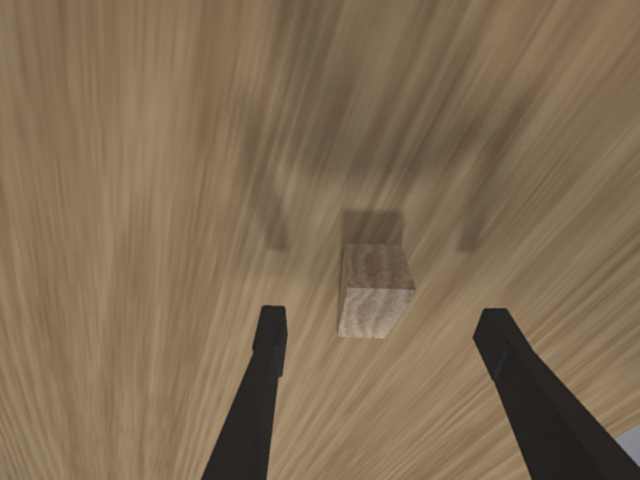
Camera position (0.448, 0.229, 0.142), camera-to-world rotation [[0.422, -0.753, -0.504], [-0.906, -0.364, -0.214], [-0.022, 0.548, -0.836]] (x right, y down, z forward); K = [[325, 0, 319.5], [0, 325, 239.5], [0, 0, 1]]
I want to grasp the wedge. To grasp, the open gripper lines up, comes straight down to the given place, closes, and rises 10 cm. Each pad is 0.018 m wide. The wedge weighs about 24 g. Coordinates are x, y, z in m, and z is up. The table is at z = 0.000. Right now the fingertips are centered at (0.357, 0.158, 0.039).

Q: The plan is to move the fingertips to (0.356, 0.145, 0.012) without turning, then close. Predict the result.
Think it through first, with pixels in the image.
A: Open fingertips: (313, 292) and (474, 294)
Their height above the table: 0.012 m
Way in: clear.
The fingers overlap it by 0.017 m from their tips.
Width at the pads: 0.029 m
Once gripped, the pads press on it head-on.
Weight: about 24 g
Center of mass: (370, 295), 0.001 m horizontally from the middle of where it's gripped
The pads can hold that.
Answer: It's held firmly, and lifts cleanly.

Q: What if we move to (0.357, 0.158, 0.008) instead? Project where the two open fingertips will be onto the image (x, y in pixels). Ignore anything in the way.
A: (292, 277) and (454, 279)

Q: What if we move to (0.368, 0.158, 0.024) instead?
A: (298, 284) and (479, 286)

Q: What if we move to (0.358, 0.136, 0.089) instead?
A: (333, 449) and (589, 455)
